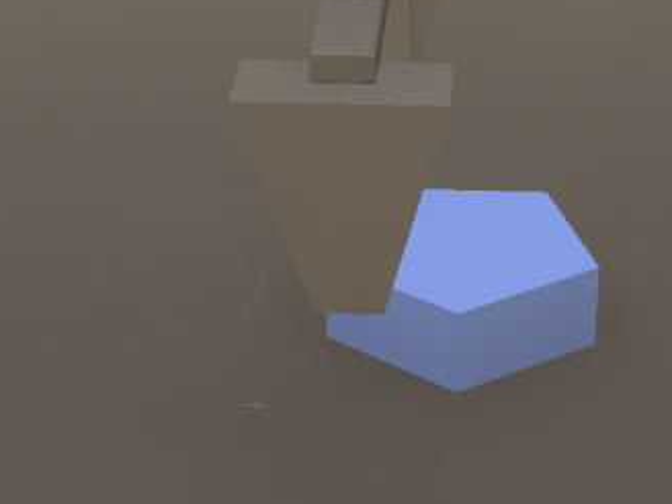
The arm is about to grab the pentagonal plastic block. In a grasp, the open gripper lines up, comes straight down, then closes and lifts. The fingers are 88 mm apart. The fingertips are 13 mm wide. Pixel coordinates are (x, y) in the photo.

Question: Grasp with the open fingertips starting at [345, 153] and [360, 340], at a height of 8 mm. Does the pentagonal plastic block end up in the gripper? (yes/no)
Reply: no
